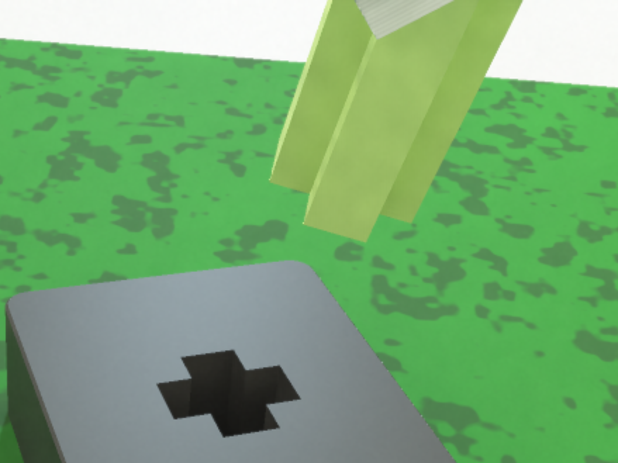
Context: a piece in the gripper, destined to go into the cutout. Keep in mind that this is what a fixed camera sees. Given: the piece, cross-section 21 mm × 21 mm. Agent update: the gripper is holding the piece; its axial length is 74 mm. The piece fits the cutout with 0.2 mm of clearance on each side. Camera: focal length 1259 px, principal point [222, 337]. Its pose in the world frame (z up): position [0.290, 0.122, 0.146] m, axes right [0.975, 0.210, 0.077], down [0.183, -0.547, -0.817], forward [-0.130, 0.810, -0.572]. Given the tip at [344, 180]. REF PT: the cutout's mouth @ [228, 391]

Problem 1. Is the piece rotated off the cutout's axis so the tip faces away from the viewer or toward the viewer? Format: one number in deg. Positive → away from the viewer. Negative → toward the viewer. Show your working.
If it were straight, the piece would be seen about 63° from end-on
It's seen about 45° from end-on
Its back end leans 63 - 45 = 18° toward the viewer, so its tip points away from the viewer
=> +18
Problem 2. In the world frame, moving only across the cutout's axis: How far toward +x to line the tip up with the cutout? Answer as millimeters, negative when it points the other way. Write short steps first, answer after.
Move to the right ≈ -13.4 mm, along [0.99, 0.11, 0.00]
Move away from the viewer ≈ -3.0 mm, along [-0.11, 0.99, 0.00]
x: -13.4 × 0.99 + -3.0 × -0.11 = -12.9 mm
=> -12.9
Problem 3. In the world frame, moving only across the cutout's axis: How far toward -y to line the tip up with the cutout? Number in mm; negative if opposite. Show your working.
Move to the right ≈ -13.4 mm, along [0.99, 0.11, 0.00]
Move away from the viewer ≈ -3.0 mm, along [-0.11, 0.99, 0.00]
y: -13.4 × 0.11 + -3.0 × 0.99 = -4.4 mm
=> +4.4
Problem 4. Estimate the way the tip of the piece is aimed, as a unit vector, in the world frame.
[-0.20, 0.30, -0.93]
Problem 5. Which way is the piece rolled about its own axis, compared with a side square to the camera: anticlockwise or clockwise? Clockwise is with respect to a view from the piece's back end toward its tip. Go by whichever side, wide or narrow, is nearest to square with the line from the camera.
anticlockwise
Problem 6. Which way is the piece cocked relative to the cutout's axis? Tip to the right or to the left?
left
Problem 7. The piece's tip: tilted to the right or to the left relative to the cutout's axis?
left
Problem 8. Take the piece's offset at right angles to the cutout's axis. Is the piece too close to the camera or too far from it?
Too far
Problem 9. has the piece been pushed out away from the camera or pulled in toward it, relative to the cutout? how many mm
pushed out away from the camera, 3.0 mm
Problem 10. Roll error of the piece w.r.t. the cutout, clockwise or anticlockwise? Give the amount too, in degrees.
28 deg clockwise
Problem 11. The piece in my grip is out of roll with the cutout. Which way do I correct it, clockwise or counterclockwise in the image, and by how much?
Counterclockwise, by 28°.
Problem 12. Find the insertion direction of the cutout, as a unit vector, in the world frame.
[0.00, 0.00, -1.00]
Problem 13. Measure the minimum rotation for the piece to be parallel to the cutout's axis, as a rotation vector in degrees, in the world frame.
[-17, -11, 0]
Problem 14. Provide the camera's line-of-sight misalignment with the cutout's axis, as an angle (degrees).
53
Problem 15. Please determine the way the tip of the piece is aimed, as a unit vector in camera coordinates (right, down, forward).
[-0.20, 0.56, 0.80]
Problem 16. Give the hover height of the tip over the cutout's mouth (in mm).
38.3
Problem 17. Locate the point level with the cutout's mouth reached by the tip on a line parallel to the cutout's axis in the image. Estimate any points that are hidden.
[313, 390]
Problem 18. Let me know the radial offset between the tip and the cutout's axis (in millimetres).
13.8
